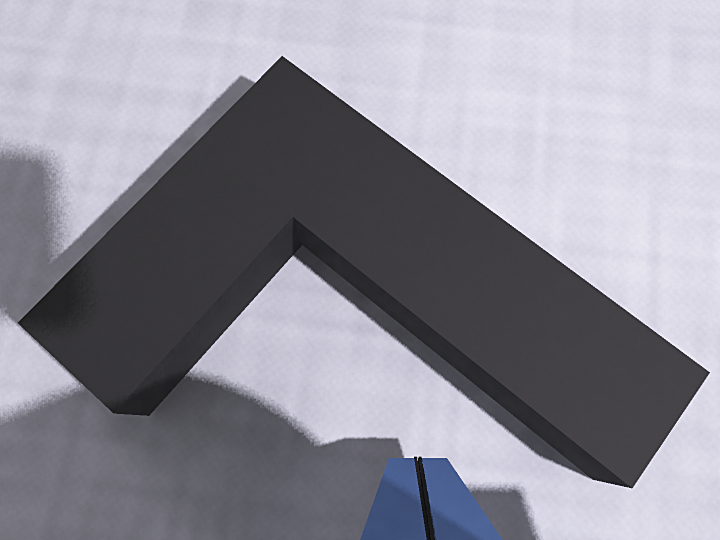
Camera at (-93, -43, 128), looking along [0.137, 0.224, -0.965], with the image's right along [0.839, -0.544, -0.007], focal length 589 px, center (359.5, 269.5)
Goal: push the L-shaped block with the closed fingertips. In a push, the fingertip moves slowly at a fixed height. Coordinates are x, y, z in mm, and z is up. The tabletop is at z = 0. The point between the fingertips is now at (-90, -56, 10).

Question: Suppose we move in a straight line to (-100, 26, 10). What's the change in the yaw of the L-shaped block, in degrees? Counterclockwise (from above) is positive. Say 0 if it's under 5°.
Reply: -22

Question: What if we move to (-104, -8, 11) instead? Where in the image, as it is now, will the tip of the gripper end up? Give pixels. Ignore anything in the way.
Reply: (221, 310)
